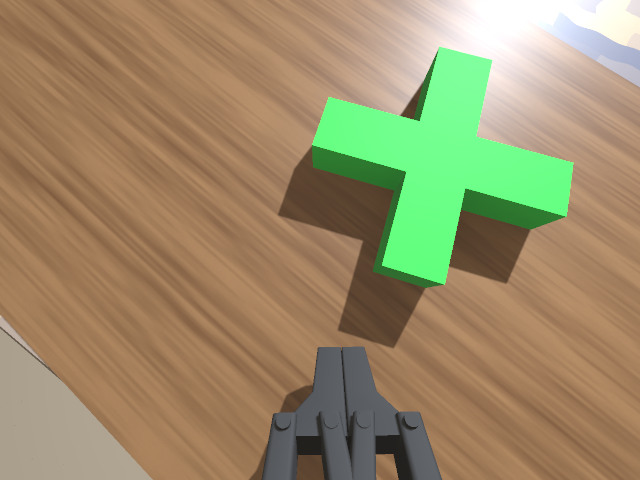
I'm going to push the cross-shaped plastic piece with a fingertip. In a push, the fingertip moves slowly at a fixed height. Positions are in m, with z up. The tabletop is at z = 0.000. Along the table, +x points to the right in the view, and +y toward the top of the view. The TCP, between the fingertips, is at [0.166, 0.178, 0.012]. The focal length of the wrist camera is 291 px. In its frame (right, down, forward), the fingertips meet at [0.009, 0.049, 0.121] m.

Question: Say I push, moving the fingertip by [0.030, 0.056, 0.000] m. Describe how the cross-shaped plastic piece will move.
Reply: It slides along with almost no turn.
